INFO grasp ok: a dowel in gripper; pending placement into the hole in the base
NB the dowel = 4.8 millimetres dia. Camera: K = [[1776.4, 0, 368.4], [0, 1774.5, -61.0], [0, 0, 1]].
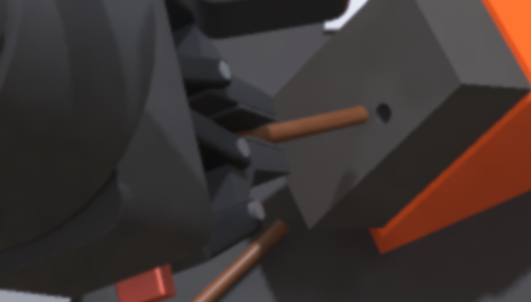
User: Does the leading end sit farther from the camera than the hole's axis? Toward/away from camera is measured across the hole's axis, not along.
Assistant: yes

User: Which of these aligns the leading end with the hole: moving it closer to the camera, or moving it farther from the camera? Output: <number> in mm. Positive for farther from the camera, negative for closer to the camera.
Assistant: -1.8

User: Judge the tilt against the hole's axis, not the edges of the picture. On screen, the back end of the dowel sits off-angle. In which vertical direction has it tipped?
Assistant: Down

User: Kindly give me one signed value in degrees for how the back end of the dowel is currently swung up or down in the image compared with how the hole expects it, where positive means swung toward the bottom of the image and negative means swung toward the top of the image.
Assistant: +10°

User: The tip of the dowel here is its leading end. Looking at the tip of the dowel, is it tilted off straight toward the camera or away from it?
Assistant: Away

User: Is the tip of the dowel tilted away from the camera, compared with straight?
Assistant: Yes

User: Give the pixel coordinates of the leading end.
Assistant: (361, 115)

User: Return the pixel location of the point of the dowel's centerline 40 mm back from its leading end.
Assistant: (261, 137)

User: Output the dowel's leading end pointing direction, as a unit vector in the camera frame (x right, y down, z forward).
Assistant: [0.62, -0.06, 0.78]

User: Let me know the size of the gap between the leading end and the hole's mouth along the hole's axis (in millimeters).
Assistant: 6.9 mm

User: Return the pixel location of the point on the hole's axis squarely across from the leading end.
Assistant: (366, 112)

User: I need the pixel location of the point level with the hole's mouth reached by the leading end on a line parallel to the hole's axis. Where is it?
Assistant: (378, 116)
